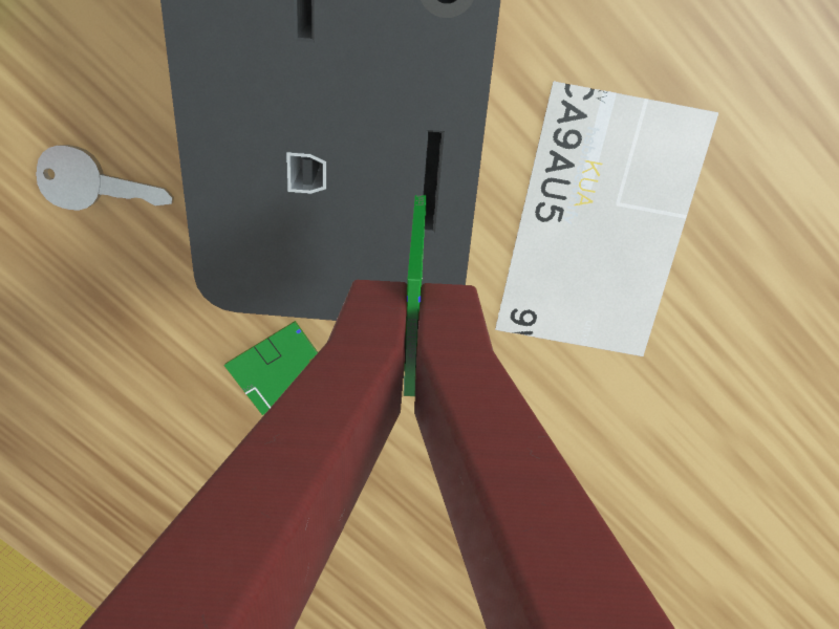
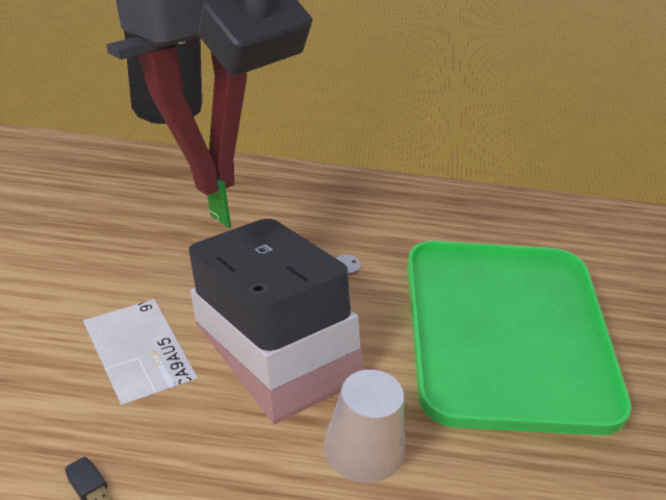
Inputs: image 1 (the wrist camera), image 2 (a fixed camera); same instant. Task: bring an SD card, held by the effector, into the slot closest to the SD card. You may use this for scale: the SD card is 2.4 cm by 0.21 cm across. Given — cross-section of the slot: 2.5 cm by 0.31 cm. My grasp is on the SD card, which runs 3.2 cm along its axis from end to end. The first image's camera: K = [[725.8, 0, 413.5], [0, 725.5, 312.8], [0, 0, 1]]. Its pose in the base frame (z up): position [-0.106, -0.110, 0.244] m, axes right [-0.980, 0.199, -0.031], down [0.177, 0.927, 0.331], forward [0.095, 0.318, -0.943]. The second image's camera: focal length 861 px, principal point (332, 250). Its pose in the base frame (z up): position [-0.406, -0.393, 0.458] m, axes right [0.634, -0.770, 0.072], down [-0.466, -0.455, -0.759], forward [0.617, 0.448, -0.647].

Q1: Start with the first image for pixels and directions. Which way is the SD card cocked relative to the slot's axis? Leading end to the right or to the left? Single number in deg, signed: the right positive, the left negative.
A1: -0.5

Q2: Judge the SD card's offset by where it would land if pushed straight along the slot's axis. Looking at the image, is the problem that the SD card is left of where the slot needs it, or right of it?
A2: It's left of it.

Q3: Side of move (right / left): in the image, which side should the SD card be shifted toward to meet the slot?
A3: Right

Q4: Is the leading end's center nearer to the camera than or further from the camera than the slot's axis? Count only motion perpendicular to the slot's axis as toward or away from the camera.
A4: further

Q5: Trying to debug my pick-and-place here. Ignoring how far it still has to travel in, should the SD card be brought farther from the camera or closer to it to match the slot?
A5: Closer

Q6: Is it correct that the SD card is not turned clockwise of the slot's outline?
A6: Yes

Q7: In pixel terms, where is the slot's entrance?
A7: (430, 183)

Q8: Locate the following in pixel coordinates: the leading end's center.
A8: (418, 249)

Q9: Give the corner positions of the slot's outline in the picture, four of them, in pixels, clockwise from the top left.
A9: (428, 132), (441, 133), (432, 231), (420, 230)

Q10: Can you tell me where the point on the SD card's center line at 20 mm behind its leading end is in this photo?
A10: (414, 302)

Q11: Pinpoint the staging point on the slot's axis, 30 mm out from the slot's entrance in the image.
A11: (426, 244)

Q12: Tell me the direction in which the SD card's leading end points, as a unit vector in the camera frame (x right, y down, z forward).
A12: [0.04, -0.55, 0.83]

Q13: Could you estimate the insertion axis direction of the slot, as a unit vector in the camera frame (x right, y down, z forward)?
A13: [0.05, -0.56, 0.83]

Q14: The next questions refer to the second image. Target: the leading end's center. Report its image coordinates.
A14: (220, 221)

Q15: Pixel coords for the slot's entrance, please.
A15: (225, 263)

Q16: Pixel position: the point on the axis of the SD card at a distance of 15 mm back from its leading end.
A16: (217, 201)

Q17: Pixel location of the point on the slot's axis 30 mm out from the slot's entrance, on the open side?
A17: (219, 223)

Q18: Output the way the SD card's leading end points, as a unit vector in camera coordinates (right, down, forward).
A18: [0.08, 0.87, 0.49]

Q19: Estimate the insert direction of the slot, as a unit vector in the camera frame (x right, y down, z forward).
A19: [0.07, 0.88, 0.48]

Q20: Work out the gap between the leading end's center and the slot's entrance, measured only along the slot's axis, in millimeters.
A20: 30

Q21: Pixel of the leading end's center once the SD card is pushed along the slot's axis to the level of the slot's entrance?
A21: (226, 262)

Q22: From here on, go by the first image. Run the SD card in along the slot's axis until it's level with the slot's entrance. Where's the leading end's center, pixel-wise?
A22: (423, 187)

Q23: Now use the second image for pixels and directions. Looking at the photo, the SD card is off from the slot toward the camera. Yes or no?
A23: No
